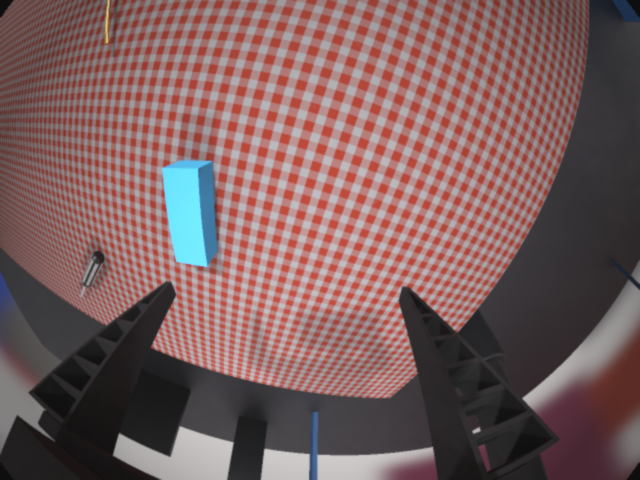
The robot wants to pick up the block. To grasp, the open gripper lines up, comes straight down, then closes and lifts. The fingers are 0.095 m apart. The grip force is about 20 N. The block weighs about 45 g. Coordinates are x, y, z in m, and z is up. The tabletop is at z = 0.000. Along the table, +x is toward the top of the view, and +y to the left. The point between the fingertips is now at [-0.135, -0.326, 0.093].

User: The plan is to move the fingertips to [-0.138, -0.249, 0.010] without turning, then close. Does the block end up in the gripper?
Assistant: Yes

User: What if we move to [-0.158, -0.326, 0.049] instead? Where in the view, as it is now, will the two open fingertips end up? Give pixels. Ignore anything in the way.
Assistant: [217, 272] and [373, 274]

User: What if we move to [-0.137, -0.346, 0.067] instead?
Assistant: [233, 260] and [423, 260]
